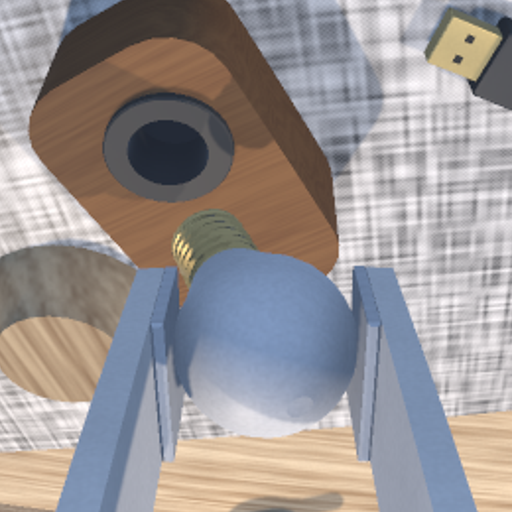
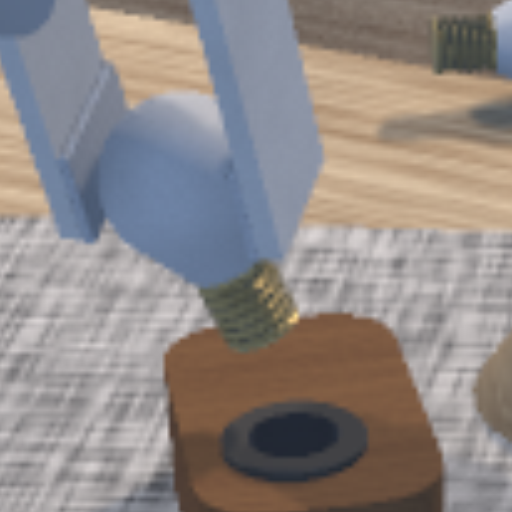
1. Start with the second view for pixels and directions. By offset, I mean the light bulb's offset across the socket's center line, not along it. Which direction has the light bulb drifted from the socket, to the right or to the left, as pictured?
It has drifted to the left.

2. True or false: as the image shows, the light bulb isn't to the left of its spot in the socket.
False

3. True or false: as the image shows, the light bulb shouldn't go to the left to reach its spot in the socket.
True

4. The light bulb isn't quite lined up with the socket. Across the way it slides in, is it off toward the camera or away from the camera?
away

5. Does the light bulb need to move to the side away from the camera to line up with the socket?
No

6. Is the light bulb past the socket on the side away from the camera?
Yes

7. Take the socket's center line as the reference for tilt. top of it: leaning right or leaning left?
left

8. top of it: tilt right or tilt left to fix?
right

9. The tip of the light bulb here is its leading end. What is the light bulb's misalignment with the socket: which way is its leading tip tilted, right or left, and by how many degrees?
Right, 22 degrees
